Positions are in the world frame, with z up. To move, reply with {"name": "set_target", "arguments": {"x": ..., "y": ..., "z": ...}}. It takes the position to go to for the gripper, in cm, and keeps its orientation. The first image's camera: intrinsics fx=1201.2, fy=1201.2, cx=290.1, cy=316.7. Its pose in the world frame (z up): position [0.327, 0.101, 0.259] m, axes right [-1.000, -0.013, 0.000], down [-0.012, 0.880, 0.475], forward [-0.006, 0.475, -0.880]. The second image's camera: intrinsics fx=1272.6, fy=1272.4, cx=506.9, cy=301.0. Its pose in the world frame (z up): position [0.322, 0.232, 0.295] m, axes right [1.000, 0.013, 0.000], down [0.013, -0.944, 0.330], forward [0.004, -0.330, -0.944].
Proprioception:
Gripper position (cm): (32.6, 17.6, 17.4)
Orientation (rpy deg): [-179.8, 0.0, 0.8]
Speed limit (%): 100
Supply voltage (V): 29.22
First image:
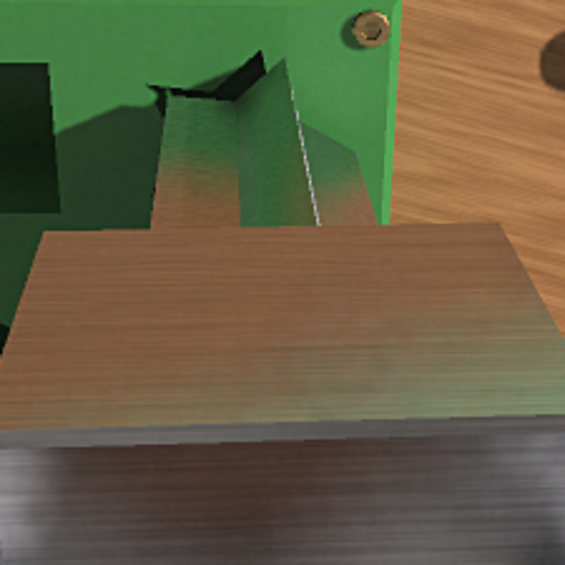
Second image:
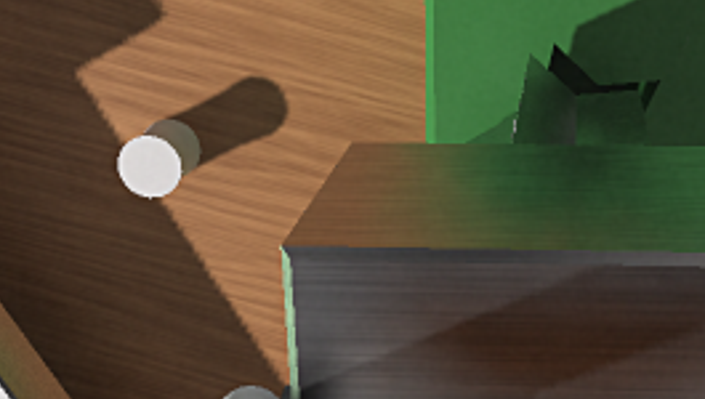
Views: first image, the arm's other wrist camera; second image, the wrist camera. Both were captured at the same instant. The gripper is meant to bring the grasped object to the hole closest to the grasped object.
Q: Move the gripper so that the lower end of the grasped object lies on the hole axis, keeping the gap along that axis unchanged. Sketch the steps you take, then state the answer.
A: Now at (32.6, 17.6, 17.4)
Move by (0.5, 0.1, 0.0)
x: 32.6 + 0.5 = 33.1
y: 17.6 + 0.1 = 17.7
z: 17.4 + 0.0 = 17.4
Answer: {"name": "set_target", "arguments": {"x": 33.1, "y": 17.7, "z": 17.4}}
